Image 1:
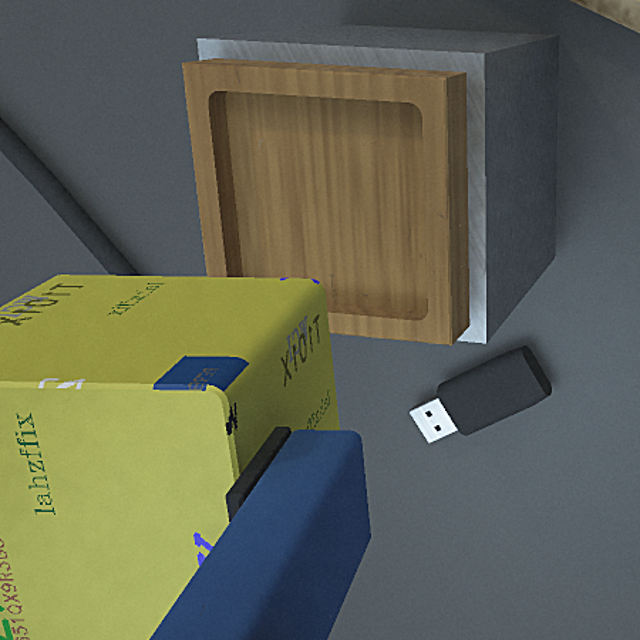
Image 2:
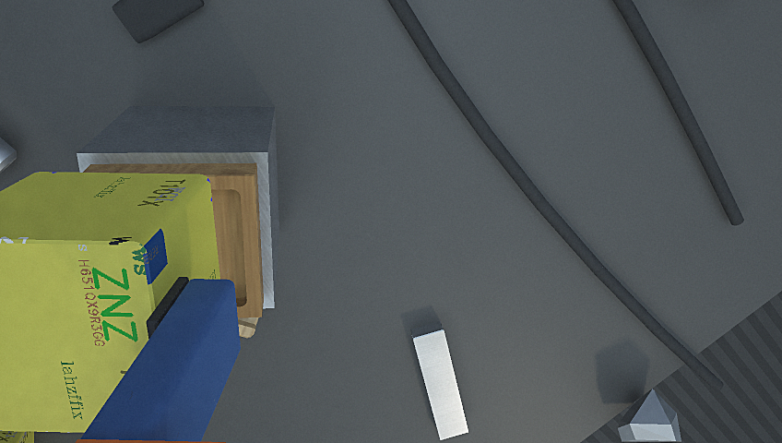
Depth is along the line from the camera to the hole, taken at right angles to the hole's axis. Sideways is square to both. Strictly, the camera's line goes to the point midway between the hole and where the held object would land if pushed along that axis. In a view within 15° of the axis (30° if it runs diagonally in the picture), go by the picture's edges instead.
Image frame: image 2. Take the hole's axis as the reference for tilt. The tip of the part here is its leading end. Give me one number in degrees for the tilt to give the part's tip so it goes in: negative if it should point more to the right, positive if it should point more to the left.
+8.2°
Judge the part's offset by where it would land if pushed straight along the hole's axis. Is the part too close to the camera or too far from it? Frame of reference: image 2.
Too close
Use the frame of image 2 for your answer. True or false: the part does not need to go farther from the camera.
False
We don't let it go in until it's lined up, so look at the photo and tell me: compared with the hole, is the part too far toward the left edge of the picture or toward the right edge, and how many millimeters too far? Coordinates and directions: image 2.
Toward the left edge, 10.3 mm
